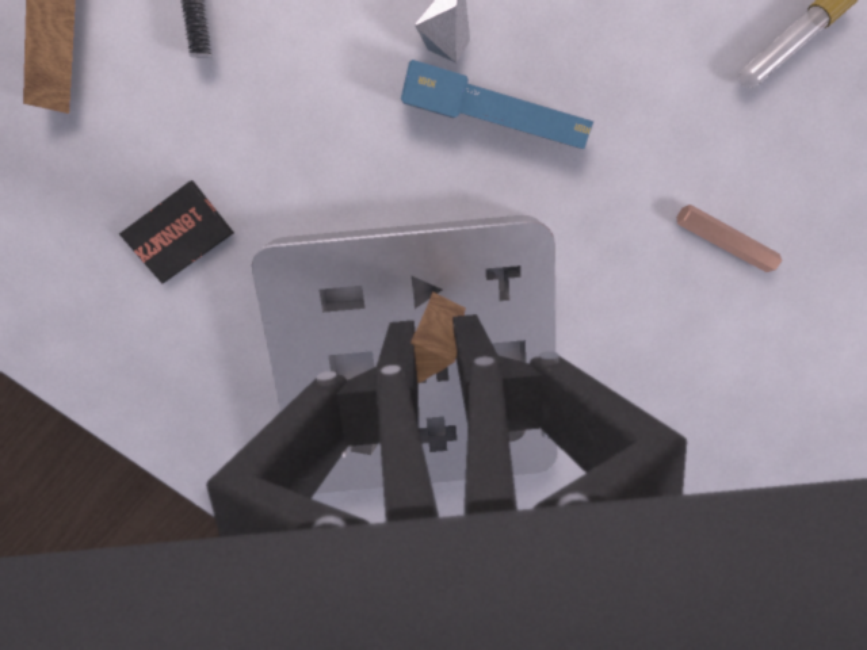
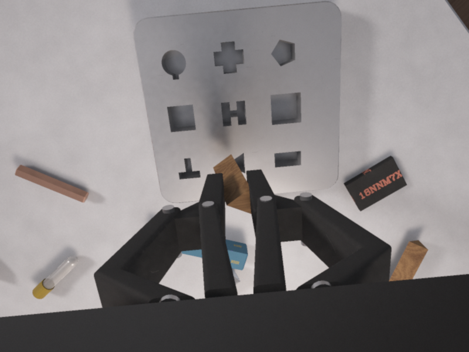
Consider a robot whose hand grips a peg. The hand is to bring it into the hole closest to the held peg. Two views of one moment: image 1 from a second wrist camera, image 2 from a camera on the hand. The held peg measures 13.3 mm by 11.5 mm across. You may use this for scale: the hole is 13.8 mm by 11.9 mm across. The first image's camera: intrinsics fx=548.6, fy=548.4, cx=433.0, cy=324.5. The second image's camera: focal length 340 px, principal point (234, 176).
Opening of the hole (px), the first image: (423, 291)
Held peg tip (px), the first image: (445, 308)
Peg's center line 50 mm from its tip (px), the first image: (428, 360)
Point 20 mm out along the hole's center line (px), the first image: (423, 307)
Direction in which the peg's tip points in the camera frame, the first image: [0.11, -0.32, 0.94]
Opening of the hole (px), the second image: (238, 163)
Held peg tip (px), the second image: (225, 165)
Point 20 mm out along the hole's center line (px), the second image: (239, 174)
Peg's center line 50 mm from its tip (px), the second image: (242, 200)
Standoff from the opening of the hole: 12 mm
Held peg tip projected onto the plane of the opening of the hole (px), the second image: (225, 159)
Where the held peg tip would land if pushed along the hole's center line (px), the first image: (443, 299)
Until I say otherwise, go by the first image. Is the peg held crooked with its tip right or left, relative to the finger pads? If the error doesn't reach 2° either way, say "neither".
Right
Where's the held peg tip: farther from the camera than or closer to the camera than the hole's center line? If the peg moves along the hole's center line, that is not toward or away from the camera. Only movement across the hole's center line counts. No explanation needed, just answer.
Farther
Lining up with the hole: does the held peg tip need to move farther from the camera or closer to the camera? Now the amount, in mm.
Closer, 4 mm
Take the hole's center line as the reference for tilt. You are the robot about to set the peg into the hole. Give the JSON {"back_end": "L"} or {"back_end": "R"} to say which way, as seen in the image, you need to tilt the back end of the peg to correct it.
{"back_end": "R"}
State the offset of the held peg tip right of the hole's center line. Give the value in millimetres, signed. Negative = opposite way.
8
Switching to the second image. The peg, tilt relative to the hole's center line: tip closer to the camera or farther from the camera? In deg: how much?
Closer, 1°
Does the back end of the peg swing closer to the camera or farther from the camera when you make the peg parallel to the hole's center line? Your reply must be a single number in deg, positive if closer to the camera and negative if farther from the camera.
1
